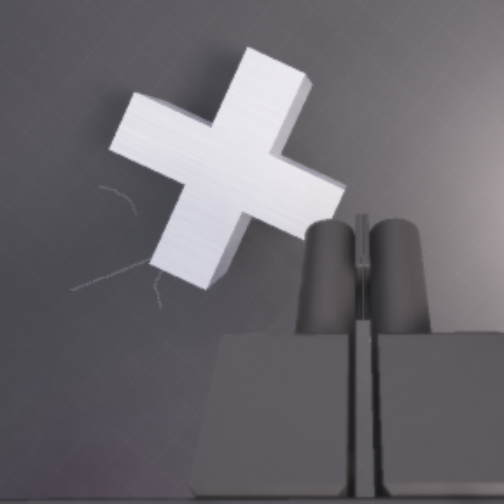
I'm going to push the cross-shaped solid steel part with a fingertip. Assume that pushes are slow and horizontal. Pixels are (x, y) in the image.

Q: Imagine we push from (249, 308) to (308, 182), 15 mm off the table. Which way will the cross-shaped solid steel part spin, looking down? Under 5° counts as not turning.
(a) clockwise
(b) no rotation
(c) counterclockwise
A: c
